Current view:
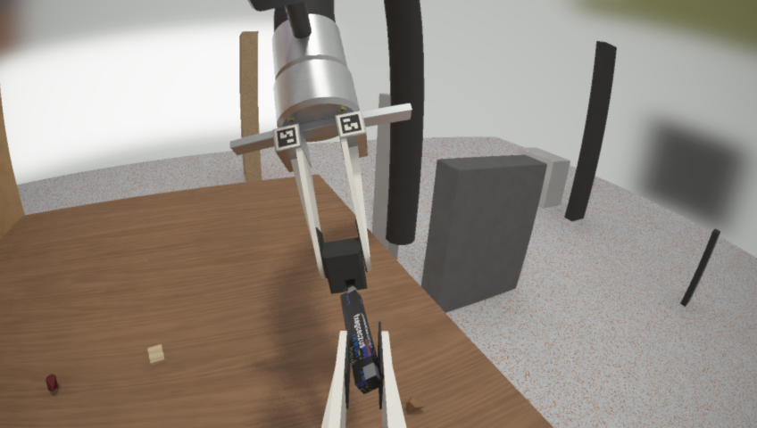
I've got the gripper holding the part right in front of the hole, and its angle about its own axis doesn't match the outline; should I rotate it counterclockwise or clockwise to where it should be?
Rotate it 20° clockwise.
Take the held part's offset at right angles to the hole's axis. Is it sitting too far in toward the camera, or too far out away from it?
Too far in toward the camera
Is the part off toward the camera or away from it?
toward
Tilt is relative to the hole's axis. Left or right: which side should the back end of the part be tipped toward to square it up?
Left
